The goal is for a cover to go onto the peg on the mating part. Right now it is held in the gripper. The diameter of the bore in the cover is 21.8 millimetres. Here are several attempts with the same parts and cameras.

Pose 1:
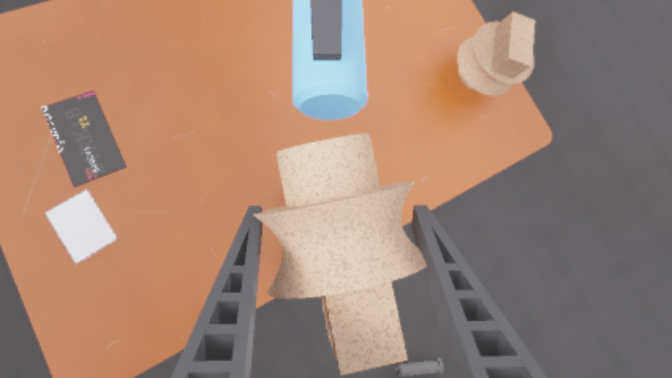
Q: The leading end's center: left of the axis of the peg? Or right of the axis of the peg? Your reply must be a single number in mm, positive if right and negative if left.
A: -2

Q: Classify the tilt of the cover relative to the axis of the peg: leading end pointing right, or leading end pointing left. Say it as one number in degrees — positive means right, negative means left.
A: -10.1

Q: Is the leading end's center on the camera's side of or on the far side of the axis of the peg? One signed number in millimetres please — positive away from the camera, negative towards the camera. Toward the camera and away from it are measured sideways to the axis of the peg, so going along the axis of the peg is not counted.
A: 0

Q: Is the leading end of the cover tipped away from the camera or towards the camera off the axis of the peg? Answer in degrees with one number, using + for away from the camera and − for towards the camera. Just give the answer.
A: -18.2

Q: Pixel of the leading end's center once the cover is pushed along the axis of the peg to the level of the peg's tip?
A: (322, 107)

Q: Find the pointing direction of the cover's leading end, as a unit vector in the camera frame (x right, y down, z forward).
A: [-0.20, -0.97, 0.11]

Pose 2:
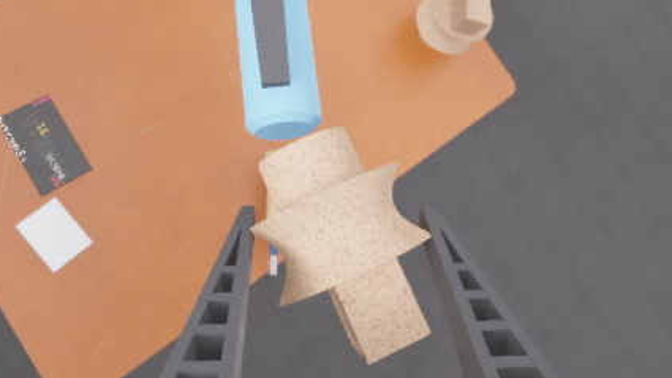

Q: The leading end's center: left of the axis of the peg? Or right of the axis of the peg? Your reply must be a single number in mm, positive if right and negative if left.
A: 4

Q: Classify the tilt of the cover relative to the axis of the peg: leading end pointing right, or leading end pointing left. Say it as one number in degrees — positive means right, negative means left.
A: -17.3

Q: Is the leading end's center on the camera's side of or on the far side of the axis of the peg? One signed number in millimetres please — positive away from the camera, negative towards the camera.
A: 0

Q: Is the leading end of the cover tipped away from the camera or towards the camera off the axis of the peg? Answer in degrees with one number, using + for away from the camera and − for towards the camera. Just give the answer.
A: -5.5

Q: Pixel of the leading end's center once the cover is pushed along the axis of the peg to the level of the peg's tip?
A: (299, 130)

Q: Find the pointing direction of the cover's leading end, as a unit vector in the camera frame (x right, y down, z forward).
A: [-0.41, -0.89, 0.20]
